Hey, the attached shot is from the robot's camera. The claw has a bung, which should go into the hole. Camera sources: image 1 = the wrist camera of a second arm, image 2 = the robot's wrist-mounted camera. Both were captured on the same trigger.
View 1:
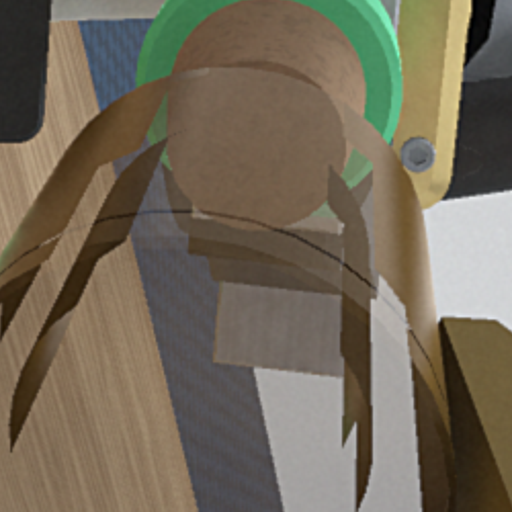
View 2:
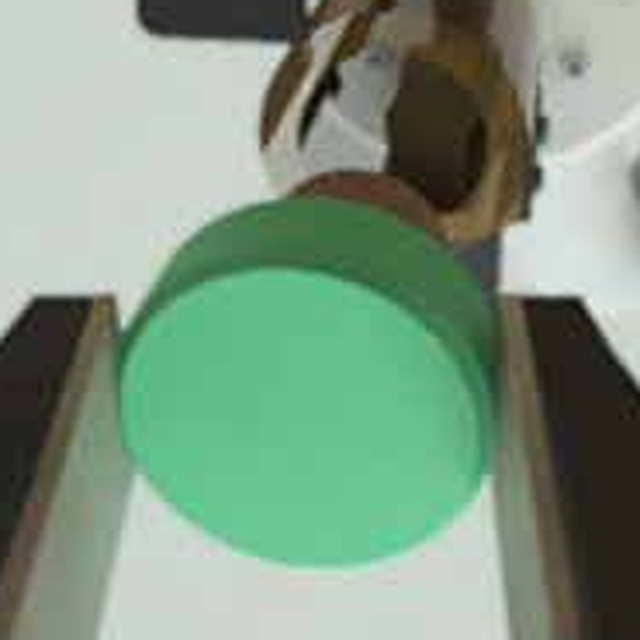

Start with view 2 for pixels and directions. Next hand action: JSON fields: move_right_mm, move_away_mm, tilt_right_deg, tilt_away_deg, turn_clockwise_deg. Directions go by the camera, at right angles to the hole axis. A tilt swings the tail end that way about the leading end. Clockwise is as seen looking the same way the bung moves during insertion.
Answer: {"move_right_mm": -0.2, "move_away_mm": 0.0, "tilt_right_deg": 0, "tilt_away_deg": 0, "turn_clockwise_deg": 0}
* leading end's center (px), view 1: (256, 146)
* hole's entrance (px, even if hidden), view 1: (231, 254)
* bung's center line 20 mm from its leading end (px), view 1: (270, 79)
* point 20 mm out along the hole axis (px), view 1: (253, 155)
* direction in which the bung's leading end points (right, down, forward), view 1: [-0.08, 0.28, -0.96]
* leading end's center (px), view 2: (356, 253)
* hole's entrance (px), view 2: (391, 144)
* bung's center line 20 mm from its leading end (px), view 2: (310, 388)
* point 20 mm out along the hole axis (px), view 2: (359, 238)
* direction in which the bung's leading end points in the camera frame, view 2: [0.15, -0.51, 0.85]
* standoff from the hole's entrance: 22.7 mm
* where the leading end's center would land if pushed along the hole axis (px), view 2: (393, 144)
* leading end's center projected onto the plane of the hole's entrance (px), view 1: (231, 257)
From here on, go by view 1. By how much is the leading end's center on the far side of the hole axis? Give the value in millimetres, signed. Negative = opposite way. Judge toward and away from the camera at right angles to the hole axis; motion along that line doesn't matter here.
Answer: 0.2
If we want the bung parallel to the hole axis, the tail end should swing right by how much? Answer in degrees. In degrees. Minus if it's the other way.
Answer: 0
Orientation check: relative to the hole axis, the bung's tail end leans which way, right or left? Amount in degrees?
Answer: 0 degrees
